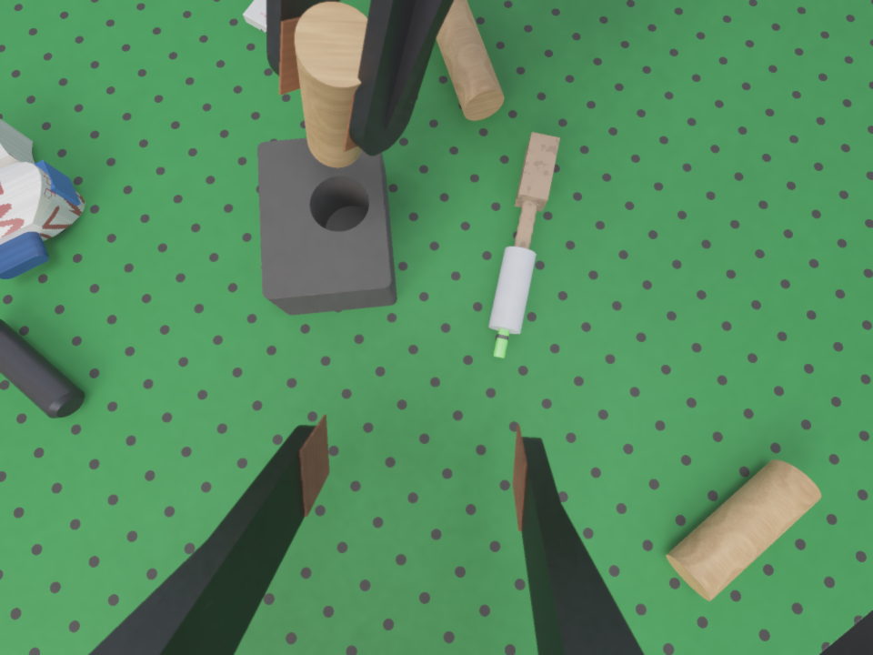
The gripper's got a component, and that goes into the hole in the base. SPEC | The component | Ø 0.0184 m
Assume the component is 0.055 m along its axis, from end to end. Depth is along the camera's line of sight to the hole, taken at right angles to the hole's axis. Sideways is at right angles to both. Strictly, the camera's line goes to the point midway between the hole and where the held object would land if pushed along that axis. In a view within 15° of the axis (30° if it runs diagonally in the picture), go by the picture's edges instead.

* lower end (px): [335, 139]
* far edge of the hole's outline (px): [329, 178]
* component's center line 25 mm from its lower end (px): [336, 106]
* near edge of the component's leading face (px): [344, 166]
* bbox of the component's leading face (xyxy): [307, 112, 363, 167]
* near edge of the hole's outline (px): [349, 229]
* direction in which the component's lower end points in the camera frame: [-0.22, -0.03, 0.98]
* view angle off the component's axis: 21°
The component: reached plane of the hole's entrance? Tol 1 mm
no
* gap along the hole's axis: 22.8 mm
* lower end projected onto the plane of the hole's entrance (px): [348, 175]
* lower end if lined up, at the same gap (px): [325, 171]
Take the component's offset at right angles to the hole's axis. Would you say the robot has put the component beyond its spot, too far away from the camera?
Yes
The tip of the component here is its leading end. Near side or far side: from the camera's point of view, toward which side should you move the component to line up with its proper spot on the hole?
Near side
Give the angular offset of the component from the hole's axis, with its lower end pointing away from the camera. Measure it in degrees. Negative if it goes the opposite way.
16
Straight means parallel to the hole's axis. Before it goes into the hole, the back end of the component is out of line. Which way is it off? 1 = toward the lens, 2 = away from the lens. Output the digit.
1
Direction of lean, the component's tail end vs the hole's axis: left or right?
right
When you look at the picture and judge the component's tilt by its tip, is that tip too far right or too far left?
The tip is too far left.
